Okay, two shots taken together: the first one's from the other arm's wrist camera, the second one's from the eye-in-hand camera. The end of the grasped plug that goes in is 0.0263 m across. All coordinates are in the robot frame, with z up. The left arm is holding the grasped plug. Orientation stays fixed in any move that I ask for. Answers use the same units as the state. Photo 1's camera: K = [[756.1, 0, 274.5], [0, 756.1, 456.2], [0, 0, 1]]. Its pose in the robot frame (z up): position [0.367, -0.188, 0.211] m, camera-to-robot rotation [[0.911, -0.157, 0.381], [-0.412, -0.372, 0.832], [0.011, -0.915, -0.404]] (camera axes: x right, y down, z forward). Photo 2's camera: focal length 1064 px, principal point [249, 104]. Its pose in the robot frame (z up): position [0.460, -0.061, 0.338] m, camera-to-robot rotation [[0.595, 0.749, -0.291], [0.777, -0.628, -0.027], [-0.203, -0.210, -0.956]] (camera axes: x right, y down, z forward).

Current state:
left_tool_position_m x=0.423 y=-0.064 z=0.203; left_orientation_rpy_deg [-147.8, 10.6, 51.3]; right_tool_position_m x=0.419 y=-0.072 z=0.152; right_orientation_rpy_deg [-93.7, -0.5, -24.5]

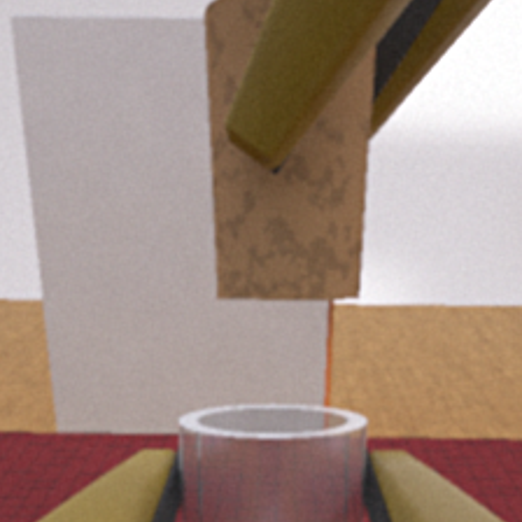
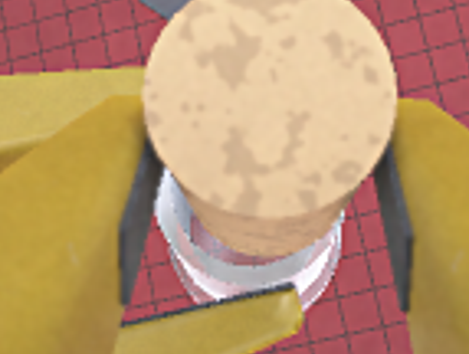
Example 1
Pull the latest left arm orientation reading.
[-147.8, 10.6, 51.3]
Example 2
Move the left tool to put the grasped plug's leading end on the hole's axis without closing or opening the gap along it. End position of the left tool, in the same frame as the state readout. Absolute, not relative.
x=0.419 y=-0.065 z=0.203
